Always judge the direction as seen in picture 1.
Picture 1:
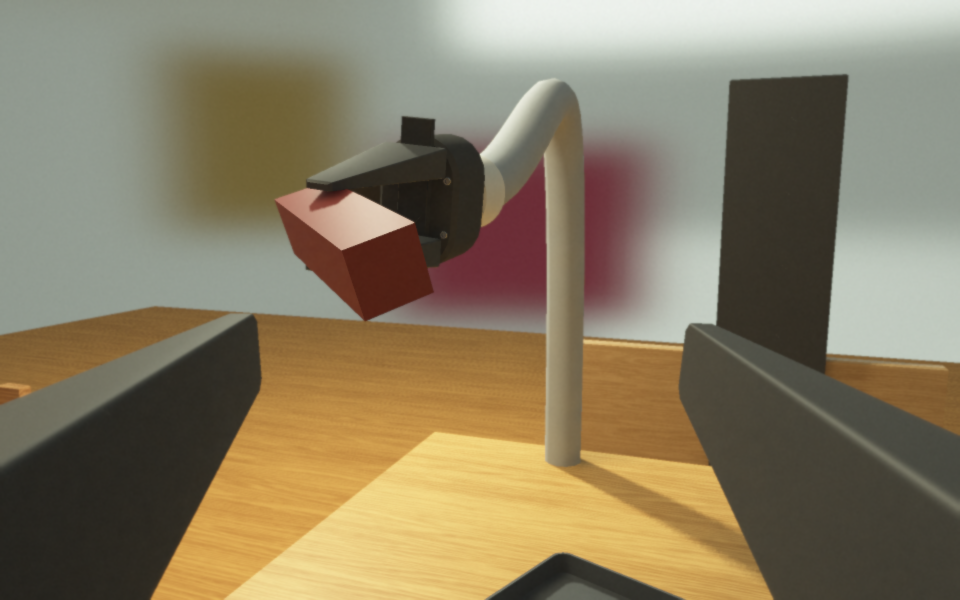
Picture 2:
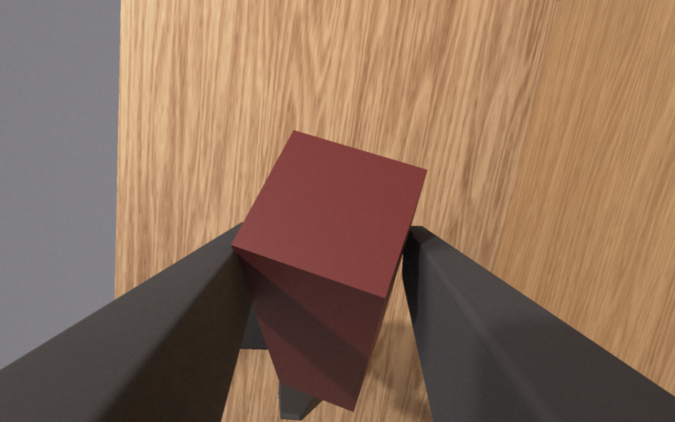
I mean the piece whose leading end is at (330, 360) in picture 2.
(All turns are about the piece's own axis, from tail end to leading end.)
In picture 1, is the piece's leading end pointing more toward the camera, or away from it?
Toward
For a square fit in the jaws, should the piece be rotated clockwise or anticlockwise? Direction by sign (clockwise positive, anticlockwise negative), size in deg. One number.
19
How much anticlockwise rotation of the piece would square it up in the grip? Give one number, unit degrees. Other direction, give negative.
-19
